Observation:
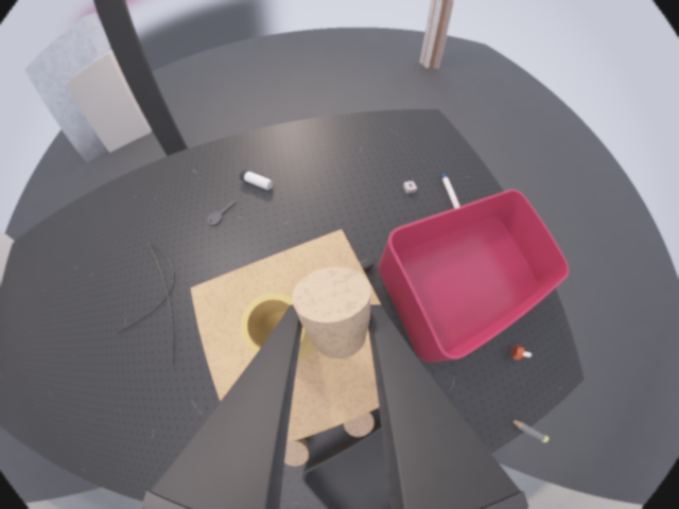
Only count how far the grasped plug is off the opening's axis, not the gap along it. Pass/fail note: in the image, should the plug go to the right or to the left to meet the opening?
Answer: To the left

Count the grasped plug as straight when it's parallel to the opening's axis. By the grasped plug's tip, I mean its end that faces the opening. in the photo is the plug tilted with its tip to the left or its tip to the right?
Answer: right

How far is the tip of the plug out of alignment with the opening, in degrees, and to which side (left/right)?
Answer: 7.2 degrees, right

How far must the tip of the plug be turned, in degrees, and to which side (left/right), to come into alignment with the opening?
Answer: 7.2 degrees, left

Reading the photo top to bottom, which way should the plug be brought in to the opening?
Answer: Toward the top

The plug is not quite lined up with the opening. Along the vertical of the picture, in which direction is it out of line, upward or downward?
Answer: Downward

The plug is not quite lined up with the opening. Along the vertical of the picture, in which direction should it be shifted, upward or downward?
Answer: Upward

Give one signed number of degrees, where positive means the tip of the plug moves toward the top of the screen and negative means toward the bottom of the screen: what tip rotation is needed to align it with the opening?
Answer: 28.7

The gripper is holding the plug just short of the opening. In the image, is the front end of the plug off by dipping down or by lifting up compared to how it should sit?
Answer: down
